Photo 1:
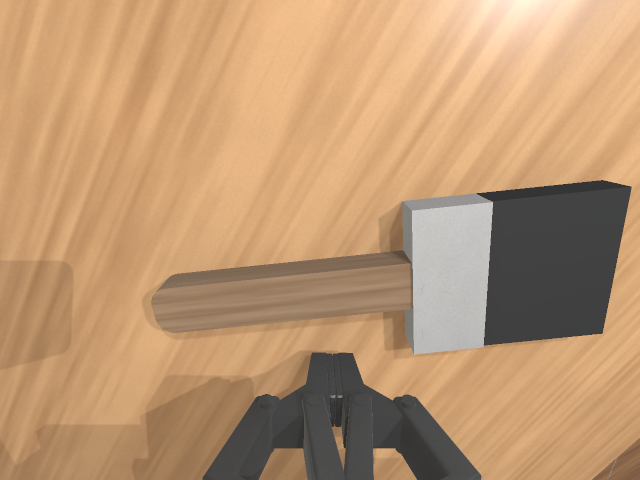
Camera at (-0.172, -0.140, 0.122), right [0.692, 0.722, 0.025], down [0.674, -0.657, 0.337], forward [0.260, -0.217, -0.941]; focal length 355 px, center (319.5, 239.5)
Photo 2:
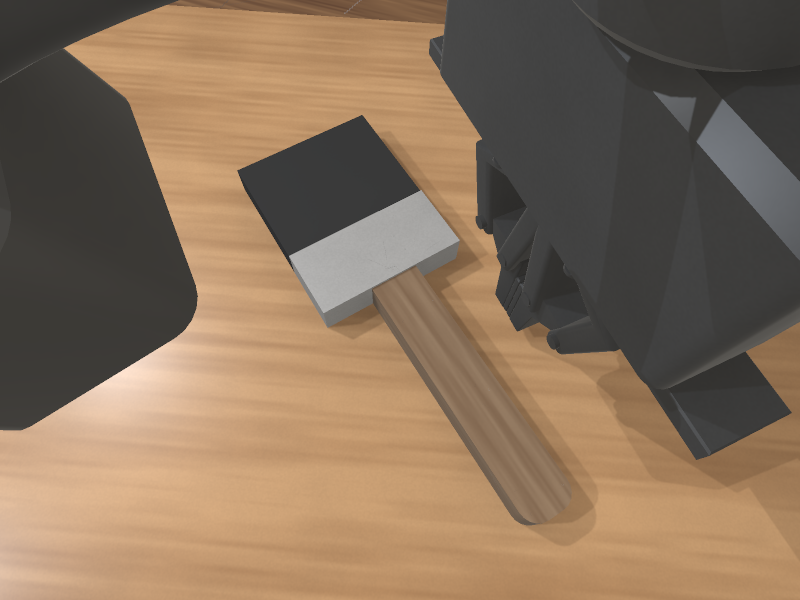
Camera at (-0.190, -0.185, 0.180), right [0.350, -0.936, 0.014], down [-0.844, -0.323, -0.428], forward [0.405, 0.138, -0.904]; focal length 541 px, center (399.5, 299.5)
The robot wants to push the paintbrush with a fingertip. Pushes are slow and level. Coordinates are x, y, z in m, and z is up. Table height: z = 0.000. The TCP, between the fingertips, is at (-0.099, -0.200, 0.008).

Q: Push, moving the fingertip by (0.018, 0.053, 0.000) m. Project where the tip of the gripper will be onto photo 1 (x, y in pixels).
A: (467, 312)

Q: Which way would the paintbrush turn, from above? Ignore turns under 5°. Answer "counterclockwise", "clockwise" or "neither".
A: counterclockwise

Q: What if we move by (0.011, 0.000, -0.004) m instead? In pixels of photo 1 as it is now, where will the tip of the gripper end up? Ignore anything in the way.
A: (348, 375)

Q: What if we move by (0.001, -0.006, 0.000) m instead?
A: (322, 376)

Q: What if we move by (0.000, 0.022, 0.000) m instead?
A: (372, 333)
